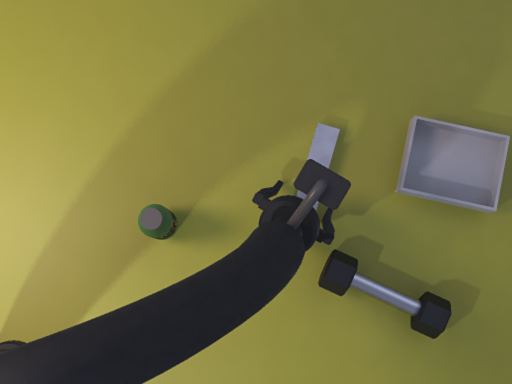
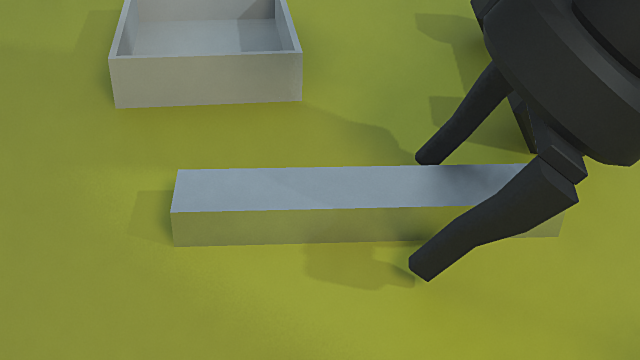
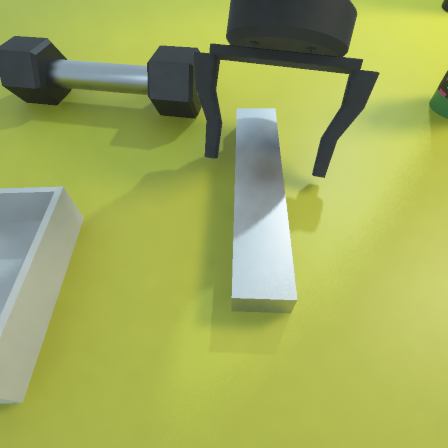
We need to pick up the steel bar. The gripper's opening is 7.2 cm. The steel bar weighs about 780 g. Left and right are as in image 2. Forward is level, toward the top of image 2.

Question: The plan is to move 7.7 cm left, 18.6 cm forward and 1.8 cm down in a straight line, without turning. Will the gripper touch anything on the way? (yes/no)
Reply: yes
